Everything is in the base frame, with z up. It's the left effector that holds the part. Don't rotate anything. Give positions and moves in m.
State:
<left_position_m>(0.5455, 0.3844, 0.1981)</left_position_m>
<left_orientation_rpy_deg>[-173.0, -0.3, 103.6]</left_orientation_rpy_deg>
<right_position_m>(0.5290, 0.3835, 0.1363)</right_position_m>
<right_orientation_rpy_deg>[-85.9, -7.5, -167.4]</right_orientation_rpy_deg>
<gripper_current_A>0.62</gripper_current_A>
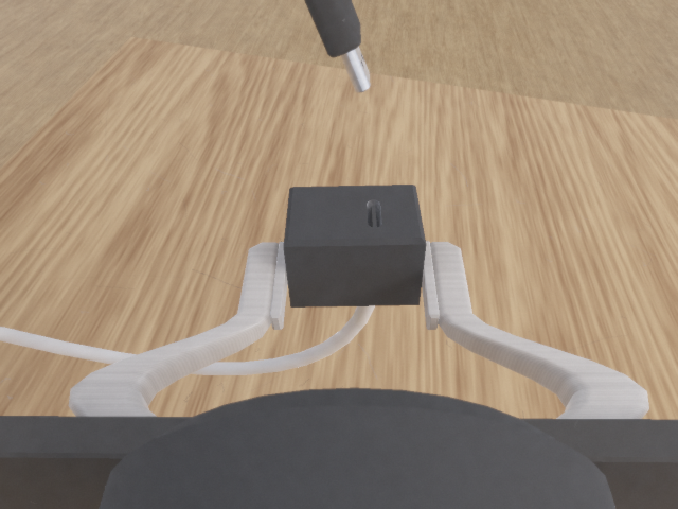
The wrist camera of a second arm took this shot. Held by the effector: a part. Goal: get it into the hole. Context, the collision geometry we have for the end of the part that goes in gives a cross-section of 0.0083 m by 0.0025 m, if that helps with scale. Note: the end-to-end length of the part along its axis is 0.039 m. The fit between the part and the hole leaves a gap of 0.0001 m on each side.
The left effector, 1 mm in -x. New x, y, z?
(0.5445, 0.3844, 0.1981)
